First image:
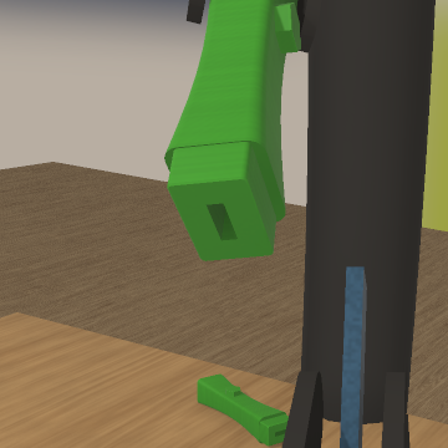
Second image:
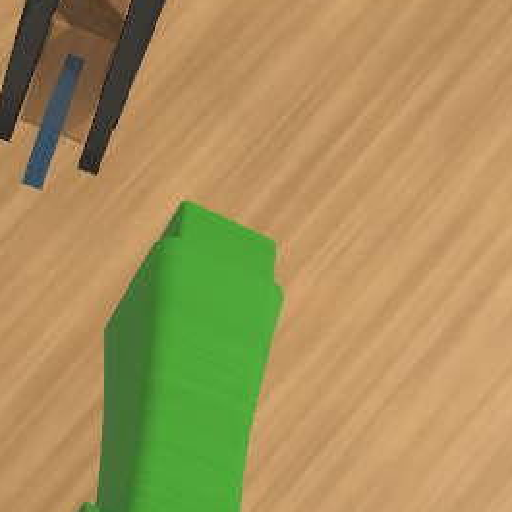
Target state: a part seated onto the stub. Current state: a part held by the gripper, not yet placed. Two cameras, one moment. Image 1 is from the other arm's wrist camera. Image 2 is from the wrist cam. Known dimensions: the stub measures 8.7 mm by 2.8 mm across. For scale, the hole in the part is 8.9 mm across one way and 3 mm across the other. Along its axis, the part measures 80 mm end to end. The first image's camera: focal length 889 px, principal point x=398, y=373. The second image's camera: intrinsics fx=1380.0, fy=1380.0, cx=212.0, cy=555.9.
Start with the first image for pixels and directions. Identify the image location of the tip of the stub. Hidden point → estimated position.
x=356, y=277
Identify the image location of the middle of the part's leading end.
x=222, y=222
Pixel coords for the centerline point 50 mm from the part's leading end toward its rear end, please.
x=247, y=39
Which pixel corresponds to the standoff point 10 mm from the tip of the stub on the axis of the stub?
x=358, y=221
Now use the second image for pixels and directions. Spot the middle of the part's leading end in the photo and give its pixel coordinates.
x=198, y=274
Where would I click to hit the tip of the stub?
x=41, y=156
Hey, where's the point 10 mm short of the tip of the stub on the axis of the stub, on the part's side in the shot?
x=32, y=180
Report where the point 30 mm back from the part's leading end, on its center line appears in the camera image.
x=176, y=433
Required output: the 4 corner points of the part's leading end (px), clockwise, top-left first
x=183, y=196, x=279, y=241, x=211, y=344, x=120, y=305
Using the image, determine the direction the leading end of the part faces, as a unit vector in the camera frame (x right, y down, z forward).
[0.08, -0.75, 0.66]
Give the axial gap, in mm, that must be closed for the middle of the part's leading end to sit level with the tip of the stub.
11.4 mm
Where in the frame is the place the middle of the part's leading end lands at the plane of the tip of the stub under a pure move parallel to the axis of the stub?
x=199, y=243
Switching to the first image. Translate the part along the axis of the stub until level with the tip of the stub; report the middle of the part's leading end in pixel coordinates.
x=217, y=284
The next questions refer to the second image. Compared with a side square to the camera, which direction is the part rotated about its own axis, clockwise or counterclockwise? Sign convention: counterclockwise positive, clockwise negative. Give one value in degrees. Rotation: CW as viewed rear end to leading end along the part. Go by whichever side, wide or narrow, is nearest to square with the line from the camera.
-20
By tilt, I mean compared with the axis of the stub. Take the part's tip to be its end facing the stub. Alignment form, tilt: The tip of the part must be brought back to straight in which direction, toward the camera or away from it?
The tip must be brought back 17° away from the camera.
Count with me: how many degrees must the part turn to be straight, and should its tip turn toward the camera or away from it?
17 degrees, away from the camera.
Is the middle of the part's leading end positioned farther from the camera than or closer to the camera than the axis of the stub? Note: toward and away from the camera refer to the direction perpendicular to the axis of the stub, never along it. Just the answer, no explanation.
Farther
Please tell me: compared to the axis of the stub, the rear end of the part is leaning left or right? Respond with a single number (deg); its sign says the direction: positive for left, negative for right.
1
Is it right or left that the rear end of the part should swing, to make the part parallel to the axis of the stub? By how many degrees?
Right, 1°
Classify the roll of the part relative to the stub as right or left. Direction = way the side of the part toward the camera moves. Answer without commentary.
Right
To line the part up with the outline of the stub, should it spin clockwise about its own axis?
No
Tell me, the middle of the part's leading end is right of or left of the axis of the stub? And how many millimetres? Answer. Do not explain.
Right, 22.9 mm
